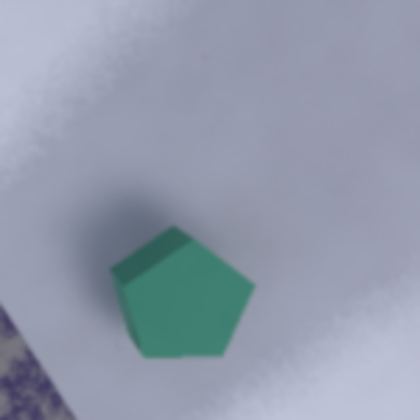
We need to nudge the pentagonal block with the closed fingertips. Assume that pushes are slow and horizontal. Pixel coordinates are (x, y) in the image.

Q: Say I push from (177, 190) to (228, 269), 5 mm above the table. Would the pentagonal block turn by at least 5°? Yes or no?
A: Yes
